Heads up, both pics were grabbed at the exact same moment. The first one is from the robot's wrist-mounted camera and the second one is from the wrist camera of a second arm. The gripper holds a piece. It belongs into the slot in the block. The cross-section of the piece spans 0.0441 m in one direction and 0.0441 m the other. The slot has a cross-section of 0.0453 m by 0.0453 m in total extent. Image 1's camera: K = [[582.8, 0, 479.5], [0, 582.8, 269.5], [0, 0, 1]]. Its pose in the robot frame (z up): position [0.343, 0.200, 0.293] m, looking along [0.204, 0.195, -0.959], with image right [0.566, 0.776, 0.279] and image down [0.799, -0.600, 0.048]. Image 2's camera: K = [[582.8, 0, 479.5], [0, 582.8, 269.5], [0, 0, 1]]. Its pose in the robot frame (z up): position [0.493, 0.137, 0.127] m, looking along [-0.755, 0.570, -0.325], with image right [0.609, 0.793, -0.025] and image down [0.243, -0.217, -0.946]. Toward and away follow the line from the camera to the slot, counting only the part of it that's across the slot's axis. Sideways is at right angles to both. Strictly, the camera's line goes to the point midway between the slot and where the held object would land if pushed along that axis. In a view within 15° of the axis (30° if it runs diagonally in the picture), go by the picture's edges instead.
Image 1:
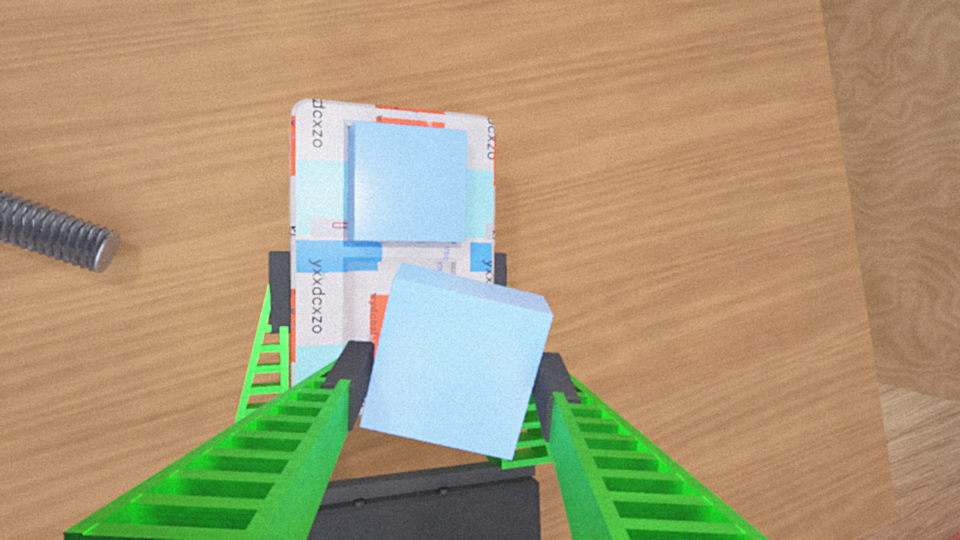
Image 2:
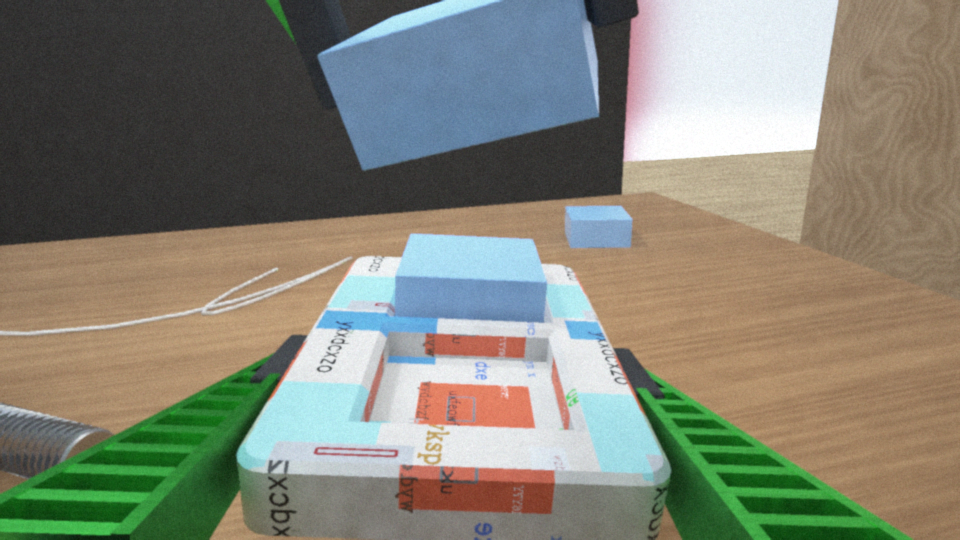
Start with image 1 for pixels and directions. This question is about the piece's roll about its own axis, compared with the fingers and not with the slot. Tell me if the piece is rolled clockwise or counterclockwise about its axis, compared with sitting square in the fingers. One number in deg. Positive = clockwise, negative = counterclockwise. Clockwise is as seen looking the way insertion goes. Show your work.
Across its leading end, its midline runs from (386, 330) to (524, 362)
Square in the fingers, that would run from (385, 341) to (526, 350)
So it's rolled about 10° clockwise
Final answer: 10
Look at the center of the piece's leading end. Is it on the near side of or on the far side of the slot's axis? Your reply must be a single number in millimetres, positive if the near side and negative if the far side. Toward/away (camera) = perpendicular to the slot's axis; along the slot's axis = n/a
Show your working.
Image 1: leading end at (456, 346), slot at (404, 317)
Image 2: leading end at (492, 110), slot at (468, 367)
Let g be the gap along the axis, d the offset away from image 1's camera, and s the offset downward in image 1
s ≈ -0.2 mm
In image 1 it looks 18.4 mm out along the axis: 0.26 g + 0.96 d = 18.4
In image 2 it looks 53.2 mm out along the axis: 0.88 g - 0.24 d - 0.42 s = 53.2
Solving: g = 61.1 mm, d = 2.6 mm
Final answer: -2.6
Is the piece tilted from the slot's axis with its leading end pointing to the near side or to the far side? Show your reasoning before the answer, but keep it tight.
Leading end at (456, 346)
20 mm back along its center line: (454, 370)
If it were straight, that would be at (478, 358)
The difference has a component of 13.5 px to the near side
At about 3.32 px/mm, that's 13.5 / 3.32 = 4.1 mm
Its back end leans asin(4.1 / 20) = 12° that way, so its leading end points to the far side
Final answer: Far side
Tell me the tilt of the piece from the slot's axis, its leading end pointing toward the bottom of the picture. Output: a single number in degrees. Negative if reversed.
-17
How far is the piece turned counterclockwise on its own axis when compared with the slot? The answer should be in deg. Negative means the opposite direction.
-11
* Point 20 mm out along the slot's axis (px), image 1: (416, 324)
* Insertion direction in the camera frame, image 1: [-0.35, -0.05, 0.93]
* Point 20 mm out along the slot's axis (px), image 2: (472, 291)
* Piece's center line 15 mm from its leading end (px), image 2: (472, 36)
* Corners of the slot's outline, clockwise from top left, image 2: (388, 324), (549, 331), (575, 424), (358, 416)
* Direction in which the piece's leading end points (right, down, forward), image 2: [0.28, 0.84, 0.46]
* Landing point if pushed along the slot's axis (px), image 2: (477, 370)
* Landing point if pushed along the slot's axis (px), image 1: (409, 319)
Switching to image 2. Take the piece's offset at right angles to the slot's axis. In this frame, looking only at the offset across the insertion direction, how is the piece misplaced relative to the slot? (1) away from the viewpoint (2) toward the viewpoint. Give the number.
2
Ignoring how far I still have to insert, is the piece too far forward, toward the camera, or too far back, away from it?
It's too far forward.
